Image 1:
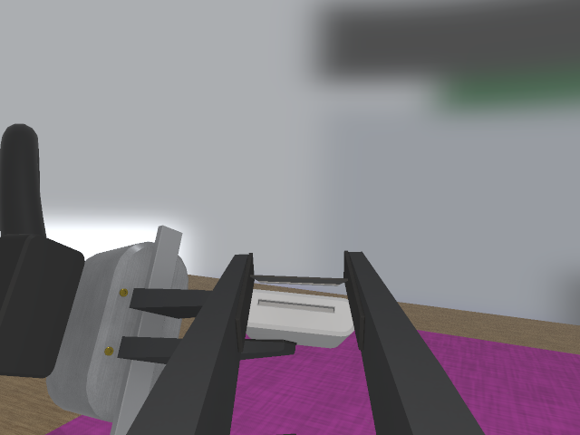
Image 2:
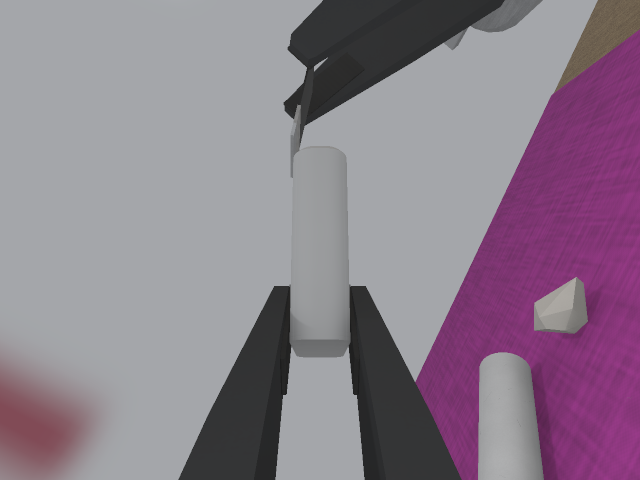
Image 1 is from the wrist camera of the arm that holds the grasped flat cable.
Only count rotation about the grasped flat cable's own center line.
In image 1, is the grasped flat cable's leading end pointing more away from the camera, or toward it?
away
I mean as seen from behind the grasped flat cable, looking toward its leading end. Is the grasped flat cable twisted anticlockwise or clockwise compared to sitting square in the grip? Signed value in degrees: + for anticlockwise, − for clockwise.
-3
